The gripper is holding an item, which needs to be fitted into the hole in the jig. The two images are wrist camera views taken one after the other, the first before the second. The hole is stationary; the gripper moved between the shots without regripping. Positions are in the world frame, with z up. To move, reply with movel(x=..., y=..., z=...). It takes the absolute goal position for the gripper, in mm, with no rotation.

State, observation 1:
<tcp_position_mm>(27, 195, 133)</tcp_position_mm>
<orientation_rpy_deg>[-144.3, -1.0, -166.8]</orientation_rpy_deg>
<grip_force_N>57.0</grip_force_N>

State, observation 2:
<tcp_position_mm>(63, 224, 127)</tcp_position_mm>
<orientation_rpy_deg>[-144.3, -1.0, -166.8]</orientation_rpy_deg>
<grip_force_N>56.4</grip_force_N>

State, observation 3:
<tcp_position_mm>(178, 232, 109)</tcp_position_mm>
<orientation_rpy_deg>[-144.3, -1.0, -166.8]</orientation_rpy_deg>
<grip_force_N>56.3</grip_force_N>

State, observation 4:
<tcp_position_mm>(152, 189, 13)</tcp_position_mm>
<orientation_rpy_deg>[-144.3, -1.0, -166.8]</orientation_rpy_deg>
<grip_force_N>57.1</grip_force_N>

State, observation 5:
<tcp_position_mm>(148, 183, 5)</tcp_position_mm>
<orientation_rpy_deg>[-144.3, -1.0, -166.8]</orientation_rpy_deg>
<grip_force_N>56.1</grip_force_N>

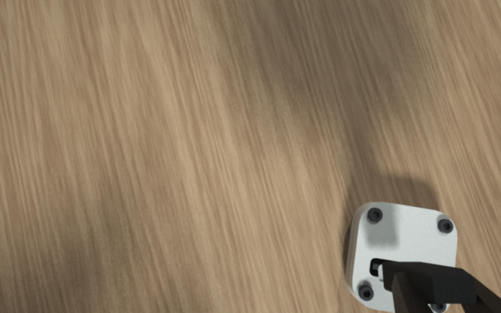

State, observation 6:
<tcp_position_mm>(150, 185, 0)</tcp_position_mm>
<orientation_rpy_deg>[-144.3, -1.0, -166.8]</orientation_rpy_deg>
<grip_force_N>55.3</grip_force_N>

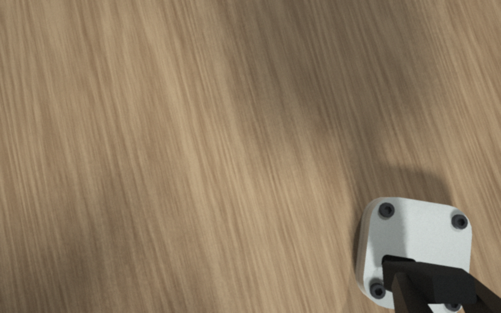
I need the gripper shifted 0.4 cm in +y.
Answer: movel(x=150, y=189, z=0)

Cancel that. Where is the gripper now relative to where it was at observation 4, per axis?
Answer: (-2, -4, -13)
